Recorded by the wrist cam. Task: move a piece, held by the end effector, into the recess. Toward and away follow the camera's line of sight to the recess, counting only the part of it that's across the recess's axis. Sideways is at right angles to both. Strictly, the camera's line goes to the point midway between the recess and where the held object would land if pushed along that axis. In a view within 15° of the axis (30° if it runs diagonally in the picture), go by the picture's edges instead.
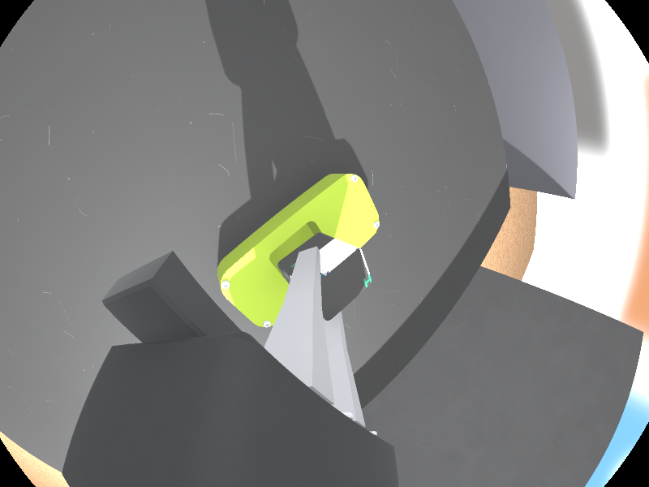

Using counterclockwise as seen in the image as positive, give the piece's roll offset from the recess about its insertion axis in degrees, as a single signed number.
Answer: -6
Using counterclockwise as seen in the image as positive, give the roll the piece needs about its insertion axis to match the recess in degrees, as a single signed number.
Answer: 6
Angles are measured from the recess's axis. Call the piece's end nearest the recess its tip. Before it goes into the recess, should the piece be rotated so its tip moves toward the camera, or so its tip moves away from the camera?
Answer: It should be rotated so its tip moves away from the camera.
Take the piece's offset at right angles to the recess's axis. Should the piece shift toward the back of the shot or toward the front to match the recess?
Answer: Toward the front
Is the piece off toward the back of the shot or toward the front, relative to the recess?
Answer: Toward the back
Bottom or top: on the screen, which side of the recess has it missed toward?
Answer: bottom
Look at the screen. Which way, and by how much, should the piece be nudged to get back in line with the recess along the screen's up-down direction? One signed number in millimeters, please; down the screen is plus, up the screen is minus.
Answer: -2.4 mm
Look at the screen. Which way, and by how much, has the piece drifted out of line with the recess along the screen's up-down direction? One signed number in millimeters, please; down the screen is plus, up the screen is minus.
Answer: +2.4 mm
